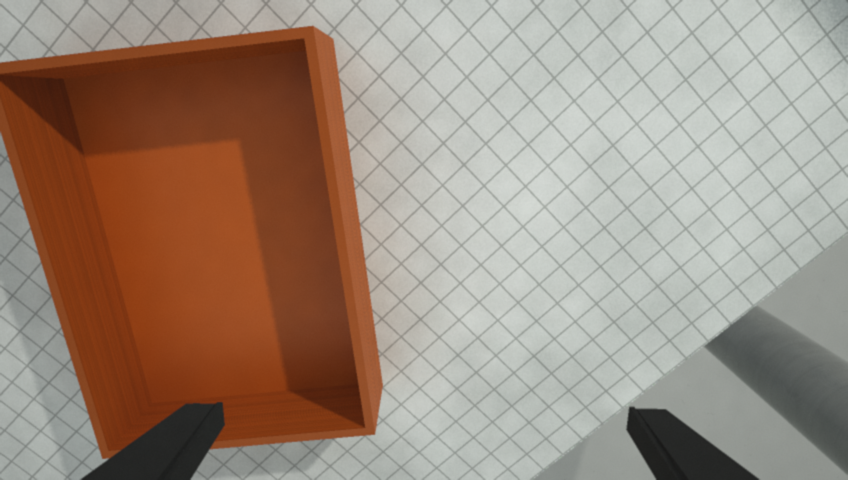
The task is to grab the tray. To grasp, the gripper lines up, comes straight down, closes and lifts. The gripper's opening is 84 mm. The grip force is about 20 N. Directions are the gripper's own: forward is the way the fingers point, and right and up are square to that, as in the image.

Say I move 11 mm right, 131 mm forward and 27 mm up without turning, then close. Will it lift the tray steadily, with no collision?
No

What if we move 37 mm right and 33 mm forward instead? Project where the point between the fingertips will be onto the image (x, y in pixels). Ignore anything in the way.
[564, 345]

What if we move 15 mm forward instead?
[425, 377]

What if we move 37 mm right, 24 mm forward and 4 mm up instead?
[574, 349]

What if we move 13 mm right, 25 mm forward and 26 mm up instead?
[481, 262]

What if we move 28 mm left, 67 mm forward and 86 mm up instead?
[332, 17]

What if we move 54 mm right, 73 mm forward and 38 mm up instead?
[593, 184]

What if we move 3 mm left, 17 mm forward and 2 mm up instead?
[414, 365]
